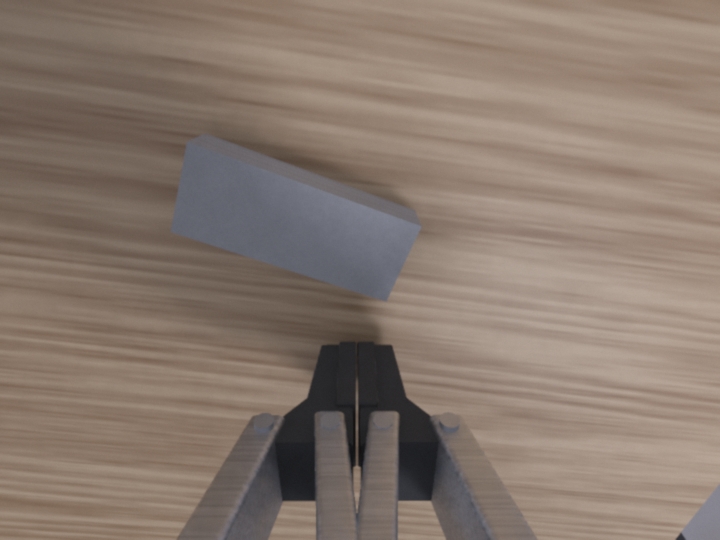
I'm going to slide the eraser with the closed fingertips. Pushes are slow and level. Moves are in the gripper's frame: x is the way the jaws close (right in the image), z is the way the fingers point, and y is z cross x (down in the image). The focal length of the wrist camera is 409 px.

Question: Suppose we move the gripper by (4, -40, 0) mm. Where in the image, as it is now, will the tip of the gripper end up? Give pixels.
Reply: (373, 255)

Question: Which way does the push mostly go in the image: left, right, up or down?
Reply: up

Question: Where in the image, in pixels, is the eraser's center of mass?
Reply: (299, 220)

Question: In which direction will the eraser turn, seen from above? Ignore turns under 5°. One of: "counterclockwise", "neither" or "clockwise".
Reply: counterclockwise
